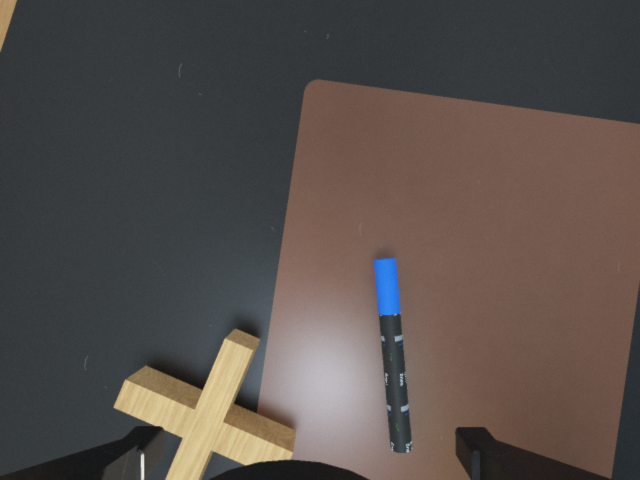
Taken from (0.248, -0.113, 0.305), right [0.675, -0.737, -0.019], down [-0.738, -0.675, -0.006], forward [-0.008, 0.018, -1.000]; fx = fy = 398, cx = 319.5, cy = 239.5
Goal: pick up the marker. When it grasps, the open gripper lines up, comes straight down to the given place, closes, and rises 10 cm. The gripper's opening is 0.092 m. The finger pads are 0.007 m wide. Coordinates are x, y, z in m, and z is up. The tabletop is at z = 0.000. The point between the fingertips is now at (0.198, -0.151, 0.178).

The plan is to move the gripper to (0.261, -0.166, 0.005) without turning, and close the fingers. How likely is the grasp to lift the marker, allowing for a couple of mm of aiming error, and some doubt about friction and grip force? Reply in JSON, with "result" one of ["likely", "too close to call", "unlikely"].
{"result": "likely"}

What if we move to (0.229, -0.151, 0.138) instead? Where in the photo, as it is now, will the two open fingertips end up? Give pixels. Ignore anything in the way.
(254, 338) and (474, 338)

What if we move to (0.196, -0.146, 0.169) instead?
(160, 421) and (429, 421)

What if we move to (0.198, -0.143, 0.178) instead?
(146, 421) and (434, 422)

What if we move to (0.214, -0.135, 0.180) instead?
(158, 369) and (451, 369)

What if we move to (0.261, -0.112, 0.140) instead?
(234, 219) and (456, 217)

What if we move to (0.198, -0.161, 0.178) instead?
(186, 461) and (477, 462)

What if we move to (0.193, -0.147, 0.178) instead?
(144, 444) and (433, 445)
